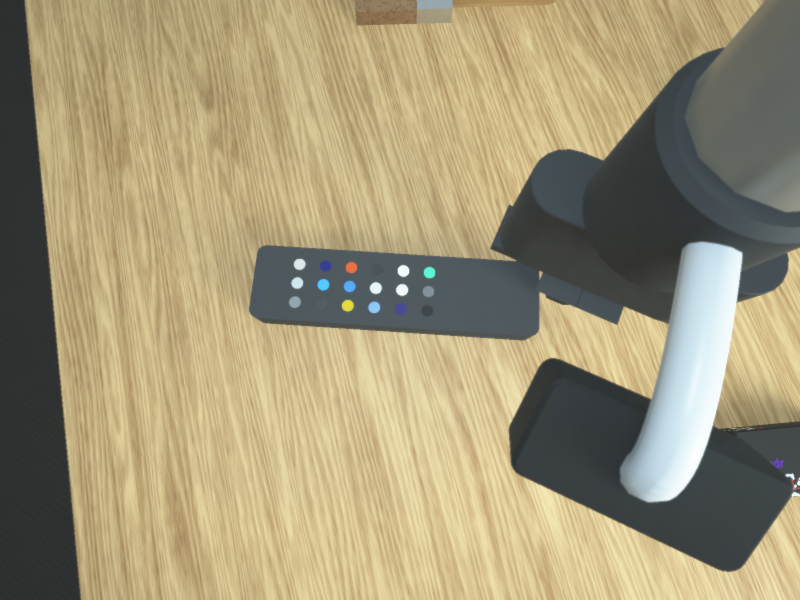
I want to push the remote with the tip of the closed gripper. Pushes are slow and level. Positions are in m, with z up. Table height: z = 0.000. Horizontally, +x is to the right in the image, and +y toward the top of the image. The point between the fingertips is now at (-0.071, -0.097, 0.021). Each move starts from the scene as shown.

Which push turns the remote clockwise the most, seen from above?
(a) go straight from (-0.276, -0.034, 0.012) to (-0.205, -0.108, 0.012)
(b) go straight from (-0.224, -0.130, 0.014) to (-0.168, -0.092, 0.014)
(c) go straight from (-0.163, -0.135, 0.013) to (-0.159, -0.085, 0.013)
(b)

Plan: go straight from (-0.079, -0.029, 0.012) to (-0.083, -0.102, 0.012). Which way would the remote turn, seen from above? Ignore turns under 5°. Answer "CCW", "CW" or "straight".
CW

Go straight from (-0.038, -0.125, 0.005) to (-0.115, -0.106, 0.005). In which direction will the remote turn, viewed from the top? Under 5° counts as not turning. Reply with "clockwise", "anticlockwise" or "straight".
straight
